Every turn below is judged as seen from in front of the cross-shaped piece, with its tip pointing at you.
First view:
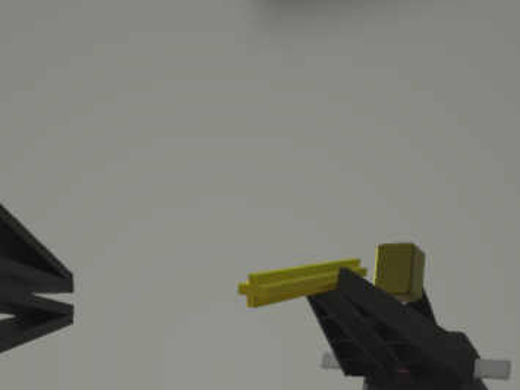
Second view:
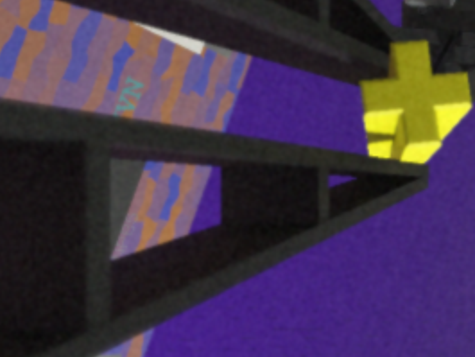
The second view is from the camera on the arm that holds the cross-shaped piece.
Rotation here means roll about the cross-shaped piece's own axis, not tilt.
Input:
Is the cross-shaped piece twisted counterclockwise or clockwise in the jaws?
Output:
Clockwise
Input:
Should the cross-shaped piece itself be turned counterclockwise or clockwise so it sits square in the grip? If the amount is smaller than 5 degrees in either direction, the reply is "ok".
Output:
Counterclockwise
